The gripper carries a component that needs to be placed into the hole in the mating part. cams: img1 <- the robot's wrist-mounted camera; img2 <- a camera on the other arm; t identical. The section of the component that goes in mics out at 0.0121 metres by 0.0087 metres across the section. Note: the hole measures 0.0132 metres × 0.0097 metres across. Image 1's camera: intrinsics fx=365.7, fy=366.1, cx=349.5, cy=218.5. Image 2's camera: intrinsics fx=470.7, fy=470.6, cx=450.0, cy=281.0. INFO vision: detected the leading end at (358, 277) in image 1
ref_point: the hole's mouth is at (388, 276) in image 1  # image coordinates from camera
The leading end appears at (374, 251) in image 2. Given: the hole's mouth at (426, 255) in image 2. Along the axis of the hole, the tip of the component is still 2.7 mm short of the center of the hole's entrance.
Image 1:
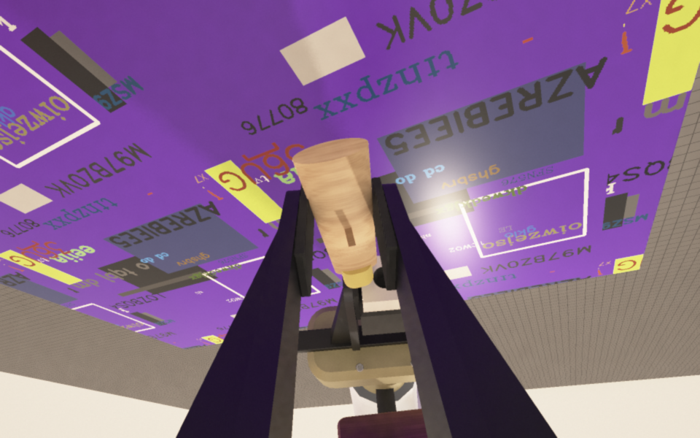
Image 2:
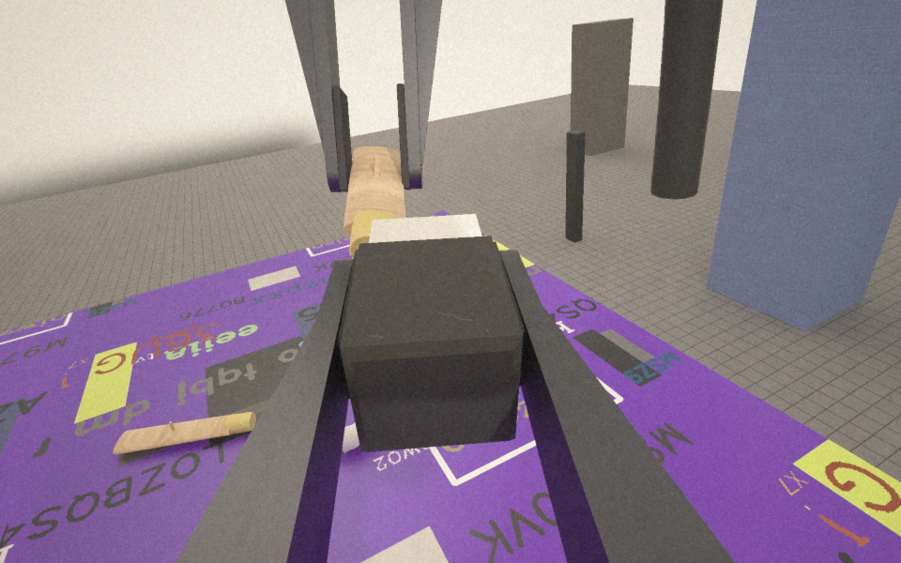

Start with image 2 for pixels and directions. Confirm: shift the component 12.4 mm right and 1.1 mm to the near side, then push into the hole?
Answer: Not yet. Tilt the component's back end 3° right, pivoting on its leading end. Twist it 8° clockwise, as seen from its back end. Then make that move, and slide it straight in.

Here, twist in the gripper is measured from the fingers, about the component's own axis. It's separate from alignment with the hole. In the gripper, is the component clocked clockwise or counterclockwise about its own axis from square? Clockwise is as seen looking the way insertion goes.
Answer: Counterclockwise

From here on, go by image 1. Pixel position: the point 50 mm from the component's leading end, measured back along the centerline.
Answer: (344, 212)

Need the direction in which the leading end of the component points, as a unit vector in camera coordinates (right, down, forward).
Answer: [0.11, 0.52, 0.85]

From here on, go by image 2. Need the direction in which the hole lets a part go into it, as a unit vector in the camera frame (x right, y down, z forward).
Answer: [0.07, 0.54, -0.84]

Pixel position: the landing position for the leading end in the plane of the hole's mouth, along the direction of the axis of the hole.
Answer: (374, 257)

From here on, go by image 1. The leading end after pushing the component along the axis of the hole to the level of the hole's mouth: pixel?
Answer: (358, 280)
